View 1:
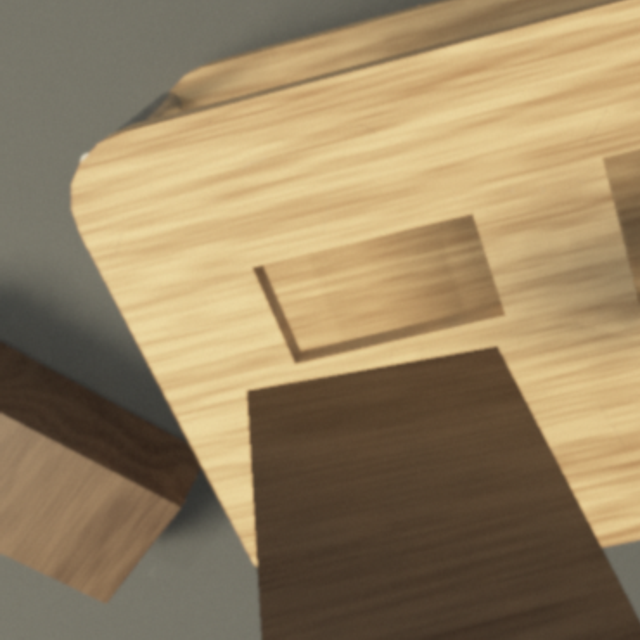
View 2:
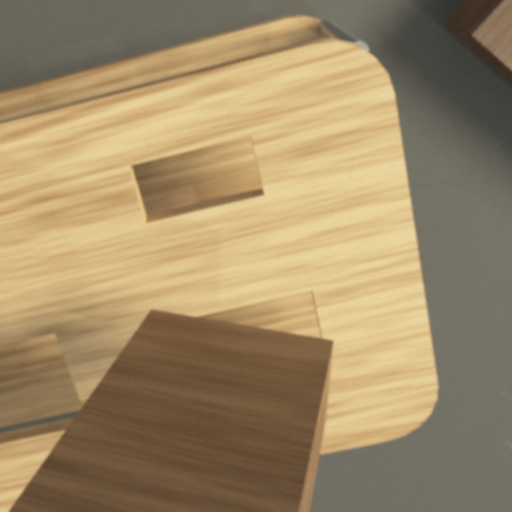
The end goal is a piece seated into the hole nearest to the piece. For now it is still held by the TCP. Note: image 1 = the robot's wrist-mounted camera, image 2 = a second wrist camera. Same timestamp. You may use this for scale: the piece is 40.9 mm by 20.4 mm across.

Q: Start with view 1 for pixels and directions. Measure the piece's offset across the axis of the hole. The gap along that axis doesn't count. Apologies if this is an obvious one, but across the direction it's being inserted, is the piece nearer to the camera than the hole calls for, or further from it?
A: further
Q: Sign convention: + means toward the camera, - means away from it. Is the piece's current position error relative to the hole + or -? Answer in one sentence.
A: The error is -.
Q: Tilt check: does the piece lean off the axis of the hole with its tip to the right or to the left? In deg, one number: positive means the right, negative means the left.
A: -17
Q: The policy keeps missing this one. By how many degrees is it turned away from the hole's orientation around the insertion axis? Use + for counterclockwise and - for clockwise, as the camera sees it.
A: -15°
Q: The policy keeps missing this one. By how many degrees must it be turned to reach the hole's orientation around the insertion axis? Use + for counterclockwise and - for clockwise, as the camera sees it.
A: 15°
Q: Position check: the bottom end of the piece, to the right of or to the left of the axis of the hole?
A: right
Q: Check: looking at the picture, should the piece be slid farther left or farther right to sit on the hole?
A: Farther left
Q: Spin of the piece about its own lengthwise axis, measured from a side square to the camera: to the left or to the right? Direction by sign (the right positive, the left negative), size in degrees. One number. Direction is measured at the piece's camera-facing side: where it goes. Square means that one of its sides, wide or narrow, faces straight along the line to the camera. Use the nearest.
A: 8
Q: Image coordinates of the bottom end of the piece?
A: [381, 417]
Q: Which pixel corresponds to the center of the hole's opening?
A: [380, 291]
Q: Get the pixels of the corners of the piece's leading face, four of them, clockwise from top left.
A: [246, 389], [497, 344], [499, 441], [262, 490]
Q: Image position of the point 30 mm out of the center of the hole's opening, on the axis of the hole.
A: [351, 385]
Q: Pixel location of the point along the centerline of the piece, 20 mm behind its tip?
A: [402, 496]
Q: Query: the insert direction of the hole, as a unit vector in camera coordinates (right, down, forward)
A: [-0.01, -0.42, 0.91]
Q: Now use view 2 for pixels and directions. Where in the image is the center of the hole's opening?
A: [240, 344]
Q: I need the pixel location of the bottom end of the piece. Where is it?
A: [237, 362]
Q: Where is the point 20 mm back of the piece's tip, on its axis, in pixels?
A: [214, 418]
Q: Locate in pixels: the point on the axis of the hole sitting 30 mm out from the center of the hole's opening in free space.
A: [251, 420]
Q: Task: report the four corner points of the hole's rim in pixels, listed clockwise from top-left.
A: [151, 326], [312, 290], [327, 361], [172, 394]
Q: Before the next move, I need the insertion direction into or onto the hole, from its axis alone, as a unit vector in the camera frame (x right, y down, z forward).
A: [0.01, -0.36, 0.93]
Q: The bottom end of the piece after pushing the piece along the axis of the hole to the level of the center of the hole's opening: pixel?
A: [230, 308]
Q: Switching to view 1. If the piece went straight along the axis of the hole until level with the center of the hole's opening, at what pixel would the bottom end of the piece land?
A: [399, 341]
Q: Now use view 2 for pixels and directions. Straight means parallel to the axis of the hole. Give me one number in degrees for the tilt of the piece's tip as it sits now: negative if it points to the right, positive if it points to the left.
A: -17°
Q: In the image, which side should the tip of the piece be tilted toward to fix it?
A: Left
